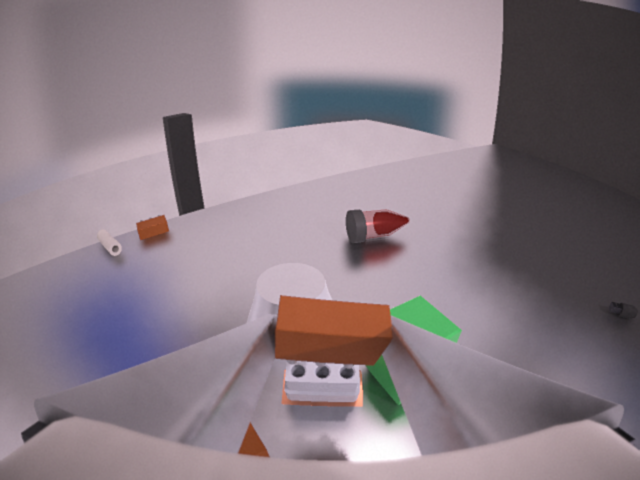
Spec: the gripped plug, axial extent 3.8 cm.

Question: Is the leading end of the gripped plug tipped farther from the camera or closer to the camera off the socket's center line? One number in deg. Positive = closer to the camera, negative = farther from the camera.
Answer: 0
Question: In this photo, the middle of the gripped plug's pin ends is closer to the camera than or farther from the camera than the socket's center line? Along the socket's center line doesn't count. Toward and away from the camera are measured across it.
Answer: closer
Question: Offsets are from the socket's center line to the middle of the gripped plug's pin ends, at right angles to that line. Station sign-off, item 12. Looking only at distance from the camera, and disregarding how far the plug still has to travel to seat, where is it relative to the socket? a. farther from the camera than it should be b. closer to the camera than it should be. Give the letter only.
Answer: b
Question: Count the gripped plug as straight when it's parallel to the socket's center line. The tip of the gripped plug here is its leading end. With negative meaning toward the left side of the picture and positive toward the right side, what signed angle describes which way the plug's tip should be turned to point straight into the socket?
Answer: +8°
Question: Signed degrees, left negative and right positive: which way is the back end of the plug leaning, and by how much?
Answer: +8°
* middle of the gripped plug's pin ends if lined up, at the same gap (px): (322, 352)
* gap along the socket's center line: 23.5 mm
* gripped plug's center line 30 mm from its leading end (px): (332, 328)
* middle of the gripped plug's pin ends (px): (320, 361)
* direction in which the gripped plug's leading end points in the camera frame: [-0.13, 0.70, 0.70]
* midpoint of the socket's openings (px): (322, 371)
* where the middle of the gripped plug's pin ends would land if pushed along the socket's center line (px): (320, 380)
